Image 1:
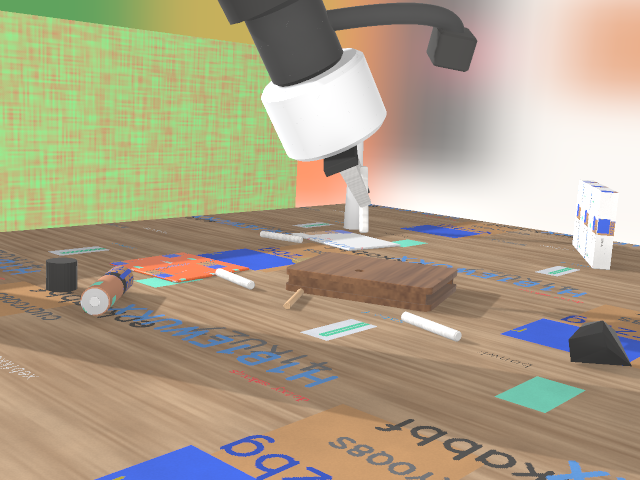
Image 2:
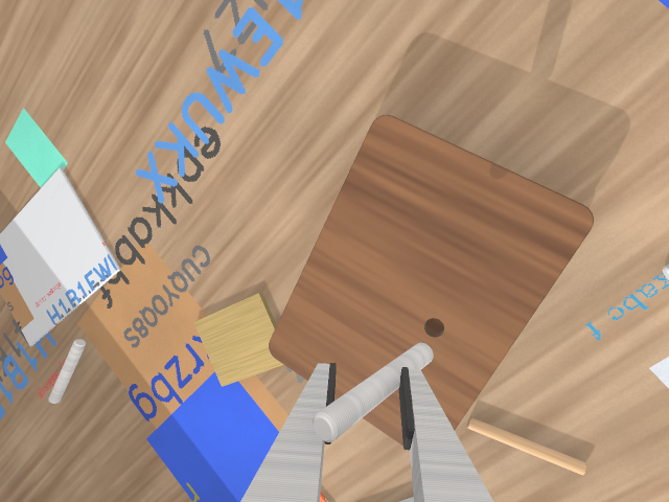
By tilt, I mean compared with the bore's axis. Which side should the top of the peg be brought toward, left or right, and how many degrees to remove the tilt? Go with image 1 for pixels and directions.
Right, 3°
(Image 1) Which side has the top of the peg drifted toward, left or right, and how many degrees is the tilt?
Left, 3°
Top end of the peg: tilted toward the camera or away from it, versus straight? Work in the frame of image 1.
Away
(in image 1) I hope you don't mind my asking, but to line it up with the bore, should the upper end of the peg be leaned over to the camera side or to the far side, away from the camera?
Camera side
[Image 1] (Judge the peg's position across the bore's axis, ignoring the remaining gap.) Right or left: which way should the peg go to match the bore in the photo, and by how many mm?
Left, 1 mm
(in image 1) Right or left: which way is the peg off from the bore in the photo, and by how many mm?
Right, 1 mm
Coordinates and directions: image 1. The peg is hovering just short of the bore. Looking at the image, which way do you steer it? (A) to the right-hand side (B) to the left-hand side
B
